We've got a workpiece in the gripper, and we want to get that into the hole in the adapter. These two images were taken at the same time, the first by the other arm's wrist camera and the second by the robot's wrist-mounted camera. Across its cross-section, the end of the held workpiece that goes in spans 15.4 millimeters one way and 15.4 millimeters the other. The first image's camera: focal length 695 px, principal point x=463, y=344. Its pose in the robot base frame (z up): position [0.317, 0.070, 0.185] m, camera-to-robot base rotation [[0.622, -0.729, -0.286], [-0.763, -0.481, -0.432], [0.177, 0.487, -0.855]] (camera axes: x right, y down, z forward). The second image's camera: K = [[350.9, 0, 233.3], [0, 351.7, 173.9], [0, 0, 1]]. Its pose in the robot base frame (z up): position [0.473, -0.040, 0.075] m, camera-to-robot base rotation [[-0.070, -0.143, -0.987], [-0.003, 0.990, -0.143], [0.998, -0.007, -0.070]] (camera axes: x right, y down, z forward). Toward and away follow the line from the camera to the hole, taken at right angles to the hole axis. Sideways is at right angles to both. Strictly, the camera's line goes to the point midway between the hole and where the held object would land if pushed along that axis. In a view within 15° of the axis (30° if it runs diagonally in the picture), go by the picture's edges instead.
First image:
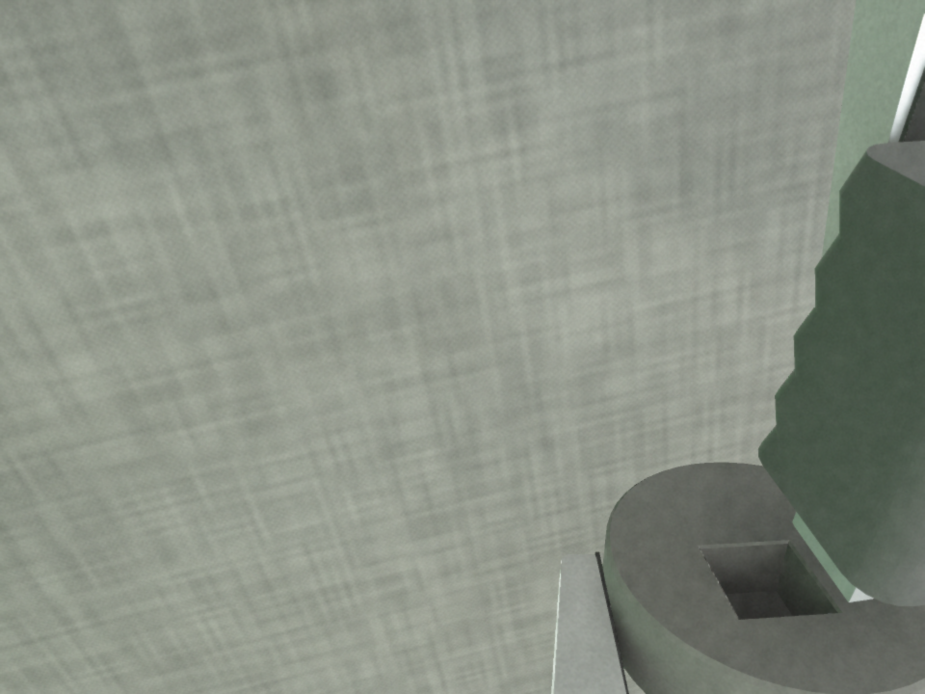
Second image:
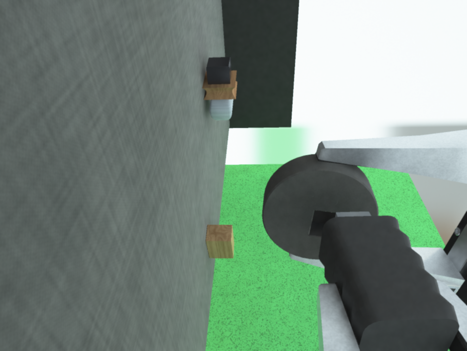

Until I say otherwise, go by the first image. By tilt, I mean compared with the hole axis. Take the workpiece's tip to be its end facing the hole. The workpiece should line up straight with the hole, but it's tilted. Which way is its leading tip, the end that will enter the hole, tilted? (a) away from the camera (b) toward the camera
a
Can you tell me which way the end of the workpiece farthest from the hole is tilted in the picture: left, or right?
Right
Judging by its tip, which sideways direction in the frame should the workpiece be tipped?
Right
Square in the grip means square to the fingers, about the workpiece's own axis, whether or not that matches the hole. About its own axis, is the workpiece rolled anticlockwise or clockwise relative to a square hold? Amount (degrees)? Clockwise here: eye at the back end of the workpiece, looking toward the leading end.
0°
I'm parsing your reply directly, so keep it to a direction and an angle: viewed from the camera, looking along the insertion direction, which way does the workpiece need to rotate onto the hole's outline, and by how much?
clockwise 5°
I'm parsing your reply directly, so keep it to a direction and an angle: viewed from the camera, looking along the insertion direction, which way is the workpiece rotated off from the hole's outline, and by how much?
counterclockwise 5°
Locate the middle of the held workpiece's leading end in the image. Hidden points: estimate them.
x=862, y=556
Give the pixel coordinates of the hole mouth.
x=765, y=577
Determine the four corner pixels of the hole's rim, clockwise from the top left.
x=700, y=546, x=788, y=541, x=838, y=611, x=739, y=617
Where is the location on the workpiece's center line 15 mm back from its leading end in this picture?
x=895, y=488
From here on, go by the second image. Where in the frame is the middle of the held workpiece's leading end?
x=349, y=224
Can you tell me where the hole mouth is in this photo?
x=327, y=225
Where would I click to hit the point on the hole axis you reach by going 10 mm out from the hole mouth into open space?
x=329, y=238
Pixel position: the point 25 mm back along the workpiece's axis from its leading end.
x=367, y=262
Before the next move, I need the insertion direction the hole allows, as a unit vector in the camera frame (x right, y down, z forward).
[0.13, -0.51, 0.85]
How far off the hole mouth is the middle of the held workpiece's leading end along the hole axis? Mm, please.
10.3 mm
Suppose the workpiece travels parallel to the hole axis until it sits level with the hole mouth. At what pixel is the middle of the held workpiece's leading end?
x=346, y=211
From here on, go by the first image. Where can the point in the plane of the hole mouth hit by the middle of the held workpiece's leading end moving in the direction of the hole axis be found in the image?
x=847, y=605
